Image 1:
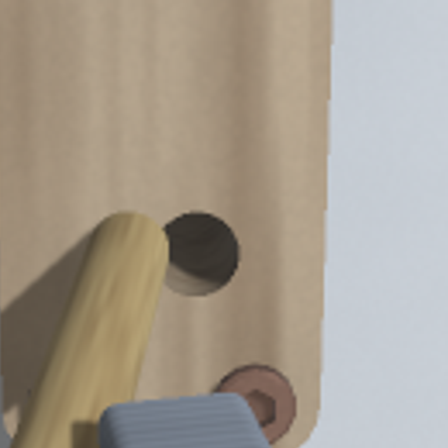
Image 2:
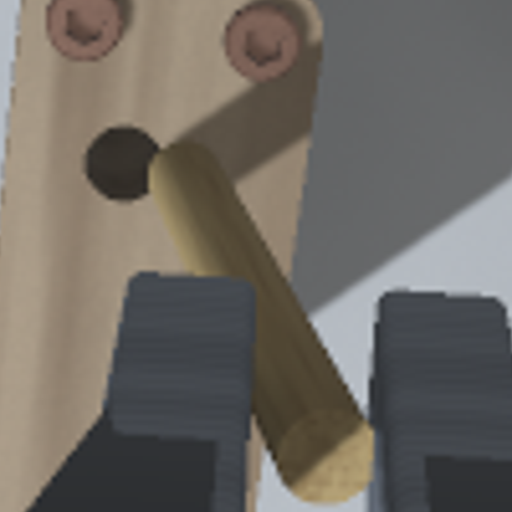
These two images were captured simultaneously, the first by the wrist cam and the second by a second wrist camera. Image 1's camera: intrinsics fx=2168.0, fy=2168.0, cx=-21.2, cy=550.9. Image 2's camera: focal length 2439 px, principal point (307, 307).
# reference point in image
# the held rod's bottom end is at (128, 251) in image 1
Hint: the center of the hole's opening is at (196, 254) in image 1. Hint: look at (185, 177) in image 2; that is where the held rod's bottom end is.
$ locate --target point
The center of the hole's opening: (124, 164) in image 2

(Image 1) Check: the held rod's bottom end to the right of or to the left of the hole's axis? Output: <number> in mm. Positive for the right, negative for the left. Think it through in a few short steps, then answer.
Tip at (128, 251), hole at (196, 254)
Gap along the axis ≈ 0.5 mm
Pushed straight in, it lands at (128, 250)
Its miss has a component of 67.8 px to the left
Scale that way ≈ 12.32 px/mm
Offset = 67.8 / 12.32 = 5.5 mm
Final answer: -5.5

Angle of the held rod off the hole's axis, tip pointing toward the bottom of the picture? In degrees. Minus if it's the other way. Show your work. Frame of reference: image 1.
Tip at (128, 251)
30 mm back along its center line: (91, 369)
If it were straight, that would be at (132, 357)
The difference has a component of 13.1 px toward the bottom of the picture
At about 14.03 px/mm, that's 13.1 / 14.03 = 0.9 mm
Its back end leans asin(0.9 / 30) = 2° that way, so its tip points toward the top of the picture
Final answer: -2

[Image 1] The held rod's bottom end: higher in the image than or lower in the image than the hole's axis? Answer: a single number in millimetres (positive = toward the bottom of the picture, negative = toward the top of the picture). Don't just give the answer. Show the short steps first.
Tip at (128, 251), hole at (196, 254)
Gap along the axis ≈ 0.5 mm
Pushed straight in, it lands at (128, 250)
Its miss has a component of 3.7 px toward the top of the picture
Scale that way ≈ 12.05 px/mm
Offset = 3.7 / 12.05 = 0.3 mm
Final answer: -0.3

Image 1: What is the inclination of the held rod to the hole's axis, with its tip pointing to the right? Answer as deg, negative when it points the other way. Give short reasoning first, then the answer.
Tip at (128, 251)
30 mm back along its center line: (91, 369)
If it were straight, that would be at (132, 357)
The difference has a component of 40.8 px to the left
At about 14.61 px/mm, that's 40.8 / 14.61 = 2.8 mm
Its back end leans asin(2.8 / 30) = 5° that way, so its tip points to the right
Final answer: 5

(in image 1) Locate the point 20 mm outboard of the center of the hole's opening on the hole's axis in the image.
(206, 321)

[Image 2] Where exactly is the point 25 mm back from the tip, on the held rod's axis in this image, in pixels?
(228, 262)

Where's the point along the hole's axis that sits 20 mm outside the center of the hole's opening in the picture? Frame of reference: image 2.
(129, 234)

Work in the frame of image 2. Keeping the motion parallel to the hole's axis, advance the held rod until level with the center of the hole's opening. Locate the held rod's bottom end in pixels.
(184, 175)

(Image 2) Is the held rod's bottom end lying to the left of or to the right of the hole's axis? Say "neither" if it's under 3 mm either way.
Right

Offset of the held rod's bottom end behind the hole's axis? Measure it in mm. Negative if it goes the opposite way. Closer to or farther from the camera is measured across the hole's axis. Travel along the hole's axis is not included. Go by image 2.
1.7

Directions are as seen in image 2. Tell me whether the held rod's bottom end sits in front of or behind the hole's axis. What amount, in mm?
1.7 mm behind
